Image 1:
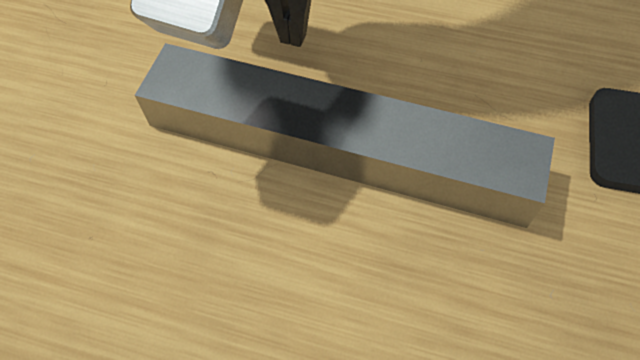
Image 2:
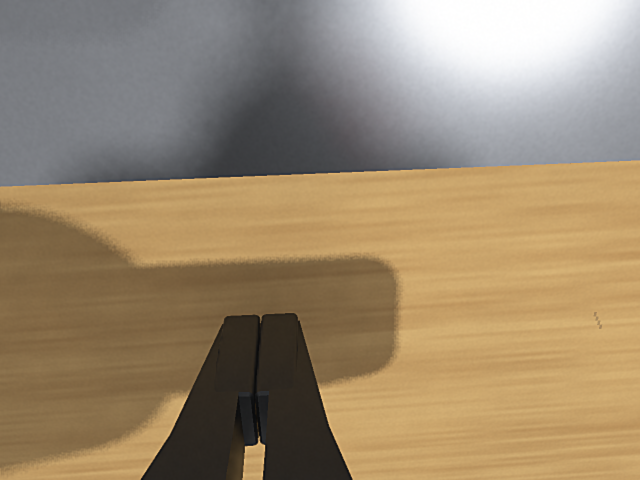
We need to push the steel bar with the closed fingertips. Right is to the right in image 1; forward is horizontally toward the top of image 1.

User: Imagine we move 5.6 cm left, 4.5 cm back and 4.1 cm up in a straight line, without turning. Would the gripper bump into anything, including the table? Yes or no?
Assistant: No
